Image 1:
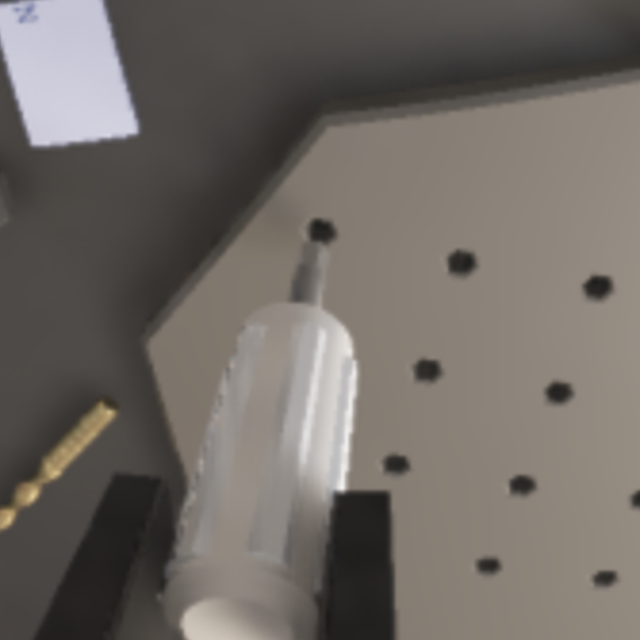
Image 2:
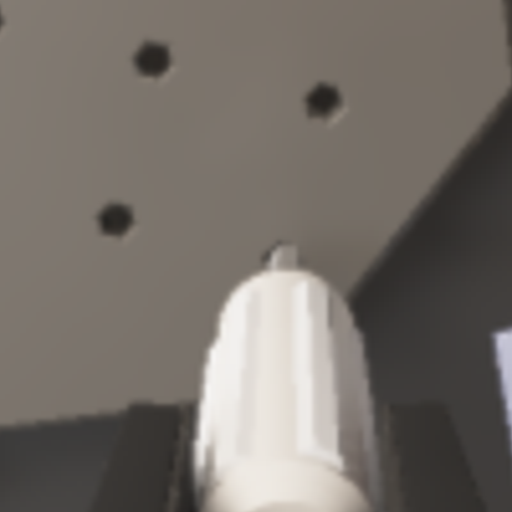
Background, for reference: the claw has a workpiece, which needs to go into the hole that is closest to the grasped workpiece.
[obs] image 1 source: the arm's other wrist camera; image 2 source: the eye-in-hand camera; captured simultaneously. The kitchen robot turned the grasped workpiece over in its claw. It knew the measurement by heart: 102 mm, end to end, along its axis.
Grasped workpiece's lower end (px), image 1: (314,251)
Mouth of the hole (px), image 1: (319,232)
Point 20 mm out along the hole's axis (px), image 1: (309,280)
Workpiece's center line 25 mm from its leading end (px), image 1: (301,316)
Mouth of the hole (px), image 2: (283,262)
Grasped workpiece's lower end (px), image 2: (286,261)
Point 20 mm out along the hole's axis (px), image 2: (283,299)
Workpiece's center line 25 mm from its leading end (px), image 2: (286,310)
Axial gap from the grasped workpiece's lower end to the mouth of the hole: 5.2 mm
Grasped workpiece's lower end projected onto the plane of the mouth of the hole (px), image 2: (286,252)
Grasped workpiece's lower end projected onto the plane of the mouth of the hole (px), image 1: (316,240)
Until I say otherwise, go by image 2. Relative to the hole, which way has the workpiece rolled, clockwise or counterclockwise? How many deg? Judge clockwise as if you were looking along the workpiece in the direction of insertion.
Hard to tell from this view: somewhere between 8° clockwise and 28° counterclockwise. A closer look or another angle would help.
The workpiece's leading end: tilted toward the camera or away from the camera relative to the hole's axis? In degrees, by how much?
0°
